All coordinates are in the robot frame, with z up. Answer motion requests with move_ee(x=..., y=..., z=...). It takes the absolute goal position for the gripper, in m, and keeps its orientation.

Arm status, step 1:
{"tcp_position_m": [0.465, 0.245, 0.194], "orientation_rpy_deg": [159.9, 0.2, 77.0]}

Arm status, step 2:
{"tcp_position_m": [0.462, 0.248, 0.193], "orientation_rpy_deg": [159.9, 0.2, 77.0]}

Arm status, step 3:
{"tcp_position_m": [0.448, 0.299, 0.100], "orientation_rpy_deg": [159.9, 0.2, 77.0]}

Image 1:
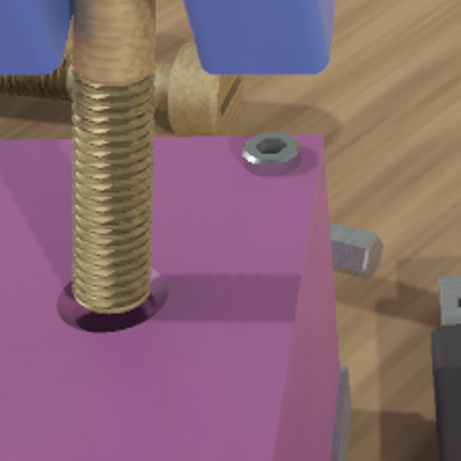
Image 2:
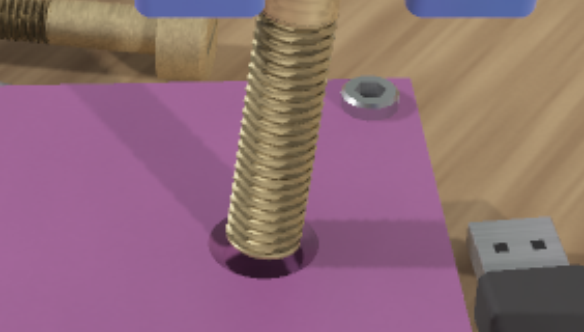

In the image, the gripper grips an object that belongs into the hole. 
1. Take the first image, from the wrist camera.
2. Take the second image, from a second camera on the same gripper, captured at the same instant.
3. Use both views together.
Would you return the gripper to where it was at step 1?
move_ee(x=0.465, y=0.245, z=0.194)
